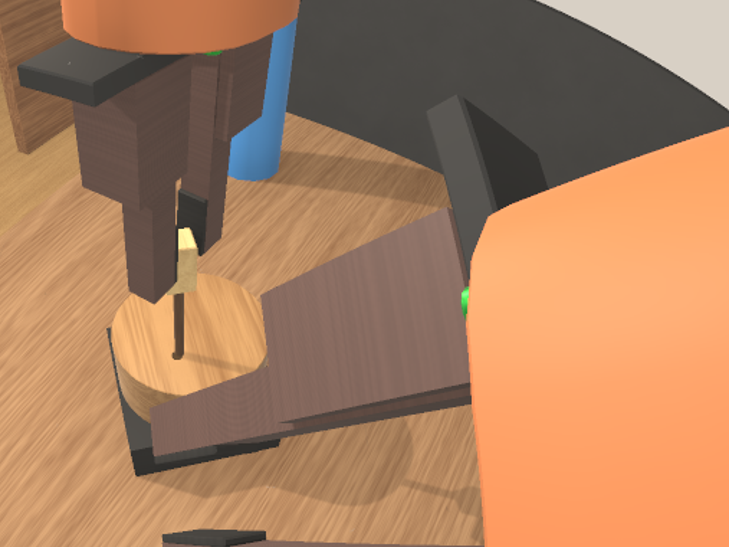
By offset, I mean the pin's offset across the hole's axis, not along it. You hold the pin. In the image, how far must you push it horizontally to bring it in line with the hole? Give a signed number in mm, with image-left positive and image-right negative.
+1.0 mm

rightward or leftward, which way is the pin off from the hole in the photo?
rightward

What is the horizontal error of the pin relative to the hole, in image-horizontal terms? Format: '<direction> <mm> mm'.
right 1.0 mm
